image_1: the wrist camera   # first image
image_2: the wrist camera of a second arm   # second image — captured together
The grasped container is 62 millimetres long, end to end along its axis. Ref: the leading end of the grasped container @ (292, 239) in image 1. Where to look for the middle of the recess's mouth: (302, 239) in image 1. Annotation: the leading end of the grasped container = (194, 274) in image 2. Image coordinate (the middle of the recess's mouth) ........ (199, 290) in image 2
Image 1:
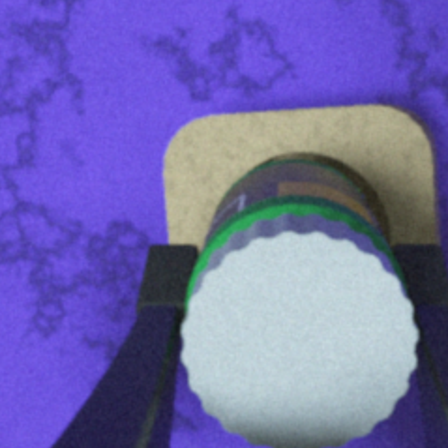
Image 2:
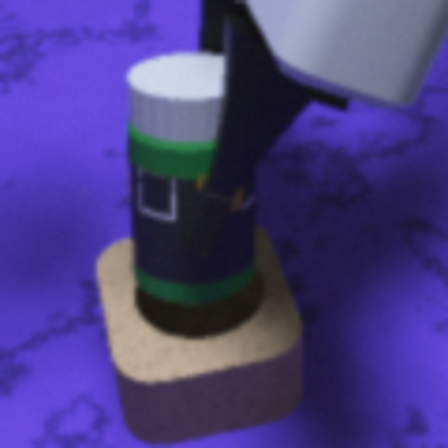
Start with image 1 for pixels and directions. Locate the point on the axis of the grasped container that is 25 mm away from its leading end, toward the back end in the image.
(294, 273)
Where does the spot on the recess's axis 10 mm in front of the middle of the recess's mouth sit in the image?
(294, 247)
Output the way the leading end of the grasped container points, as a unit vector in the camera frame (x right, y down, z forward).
[0.00, -0.23, 0.97]
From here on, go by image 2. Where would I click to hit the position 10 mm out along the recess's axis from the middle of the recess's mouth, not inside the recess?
(197, 265)
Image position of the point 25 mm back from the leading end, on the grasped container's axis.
(193, 197)
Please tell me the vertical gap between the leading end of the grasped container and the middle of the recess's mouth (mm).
7.4
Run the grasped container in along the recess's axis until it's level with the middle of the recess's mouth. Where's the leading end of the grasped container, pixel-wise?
(196, 293)
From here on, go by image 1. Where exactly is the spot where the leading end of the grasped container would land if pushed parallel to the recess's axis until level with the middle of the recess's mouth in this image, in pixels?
(299, 234)
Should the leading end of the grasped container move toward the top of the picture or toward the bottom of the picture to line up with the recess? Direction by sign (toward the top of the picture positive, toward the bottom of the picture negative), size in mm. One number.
-1.2
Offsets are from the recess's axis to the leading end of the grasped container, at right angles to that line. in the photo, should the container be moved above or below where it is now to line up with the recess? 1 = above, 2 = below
2
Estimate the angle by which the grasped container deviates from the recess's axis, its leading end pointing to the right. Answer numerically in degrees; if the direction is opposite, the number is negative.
-12
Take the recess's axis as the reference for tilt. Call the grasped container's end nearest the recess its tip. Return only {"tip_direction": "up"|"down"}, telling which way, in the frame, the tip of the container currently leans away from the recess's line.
{"tip_direction": "up"}
